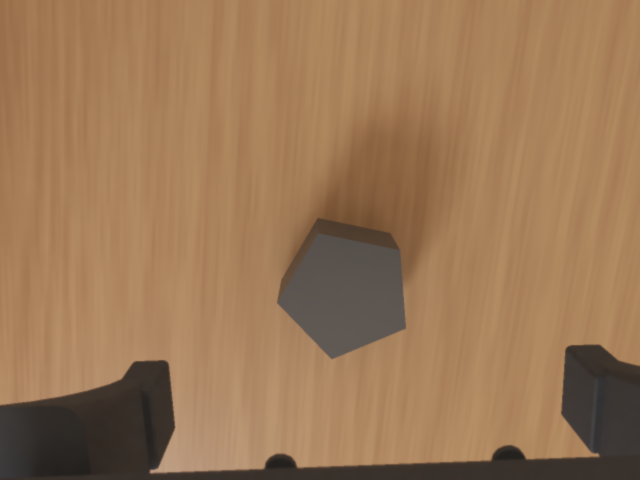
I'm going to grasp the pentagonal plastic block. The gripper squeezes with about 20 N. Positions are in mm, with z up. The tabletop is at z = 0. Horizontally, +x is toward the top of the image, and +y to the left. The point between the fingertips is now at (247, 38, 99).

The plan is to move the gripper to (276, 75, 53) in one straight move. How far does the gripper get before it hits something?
All the way

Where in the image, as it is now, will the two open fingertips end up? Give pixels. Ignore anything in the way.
(78, 234) and (383, 223)

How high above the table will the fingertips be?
53 mm

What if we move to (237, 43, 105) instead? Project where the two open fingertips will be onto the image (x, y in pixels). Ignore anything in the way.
(149, 448) and (548, 433)

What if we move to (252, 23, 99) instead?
(236, 379) and (628, 364)

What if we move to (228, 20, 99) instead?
(252, 470) and (629, 456)

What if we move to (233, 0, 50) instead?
(329, 361) and (613, 350)

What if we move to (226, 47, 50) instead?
(183, 381) and (466, 371)

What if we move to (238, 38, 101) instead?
(173, 433) and (561, 419)

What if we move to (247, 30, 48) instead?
(234, 317) and (520, 306)

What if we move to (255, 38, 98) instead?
(172, 362) and (562, 348)
